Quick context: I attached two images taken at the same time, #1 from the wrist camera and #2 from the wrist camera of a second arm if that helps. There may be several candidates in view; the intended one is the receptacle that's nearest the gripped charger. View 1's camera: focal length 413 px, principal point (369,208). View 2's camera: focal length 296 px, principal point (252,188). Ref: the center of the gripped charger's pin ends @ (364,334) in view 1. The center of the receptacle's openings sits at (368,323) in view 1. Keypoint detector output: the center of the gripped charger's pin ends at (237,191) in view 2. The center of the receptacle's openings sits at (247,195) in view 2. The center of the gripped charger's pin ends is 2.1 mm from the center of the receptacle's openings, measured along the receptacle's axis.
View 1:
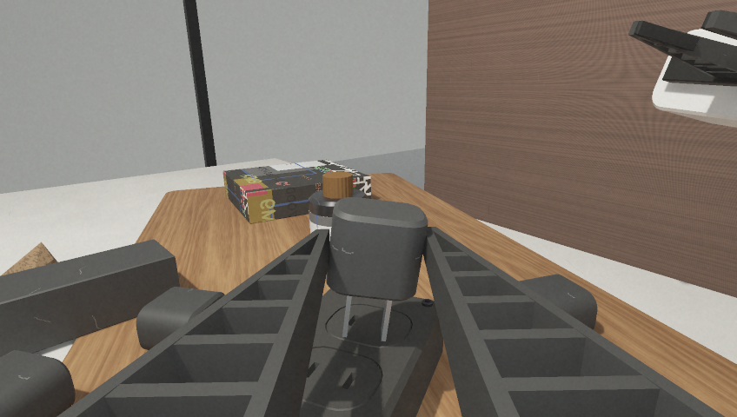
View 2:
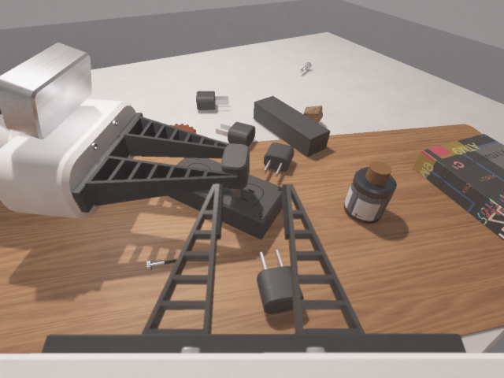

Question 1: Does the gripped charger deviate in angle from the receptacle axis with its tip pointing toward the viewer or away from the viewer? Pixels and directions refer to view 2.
Away

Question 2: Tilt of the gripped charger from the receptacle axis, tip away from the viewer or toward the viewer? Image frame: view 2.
Away

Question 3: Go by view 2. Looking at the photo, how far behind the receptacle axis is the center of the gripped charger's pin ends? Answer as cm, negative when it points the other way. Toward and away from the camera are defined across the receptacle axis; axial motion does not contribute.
+0.3

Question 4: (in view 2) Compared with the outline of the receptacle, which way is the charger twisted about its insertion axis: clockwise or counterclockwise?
It's twisted counterclockwise.

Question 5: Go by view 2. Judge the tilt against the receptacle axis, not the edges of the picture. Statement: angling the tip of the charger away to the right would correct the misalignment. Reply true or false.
false

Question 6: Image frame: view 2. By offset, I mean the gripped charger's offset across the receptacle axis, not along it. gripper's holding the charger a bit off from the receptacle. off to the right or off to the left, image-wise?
to the left

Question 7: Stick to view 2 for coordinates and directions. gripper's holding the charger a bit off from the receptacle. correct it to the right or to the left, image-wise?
to the right

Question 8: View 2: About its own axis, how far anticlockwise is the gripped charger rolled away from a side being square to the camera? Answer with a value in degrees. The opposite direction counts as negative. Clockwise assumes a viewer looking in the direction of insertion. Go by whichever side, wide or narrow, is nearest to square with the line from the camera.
-11
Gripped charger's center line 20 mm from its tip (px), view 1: (371,280)
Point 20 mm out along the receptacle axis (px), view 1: (367,272)
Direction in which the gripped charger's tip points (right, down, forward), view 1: [-0.12, 0.94, 0.32]
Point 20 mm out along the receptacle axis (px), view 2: (248,178)
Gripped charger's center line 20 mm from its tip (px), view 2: (236,176)
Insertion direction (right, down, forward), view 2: [-0.04, 0.73, 0.68]
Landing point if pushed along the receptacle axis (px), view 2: (237,192)
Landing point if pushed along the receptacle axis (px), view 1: (364,339)

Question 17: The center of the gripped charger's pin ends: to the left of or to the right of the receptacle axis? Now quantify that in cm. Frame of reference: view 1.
0.2 cm left

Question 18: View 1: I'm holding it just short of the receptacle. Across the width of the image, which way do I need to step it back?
To the right.
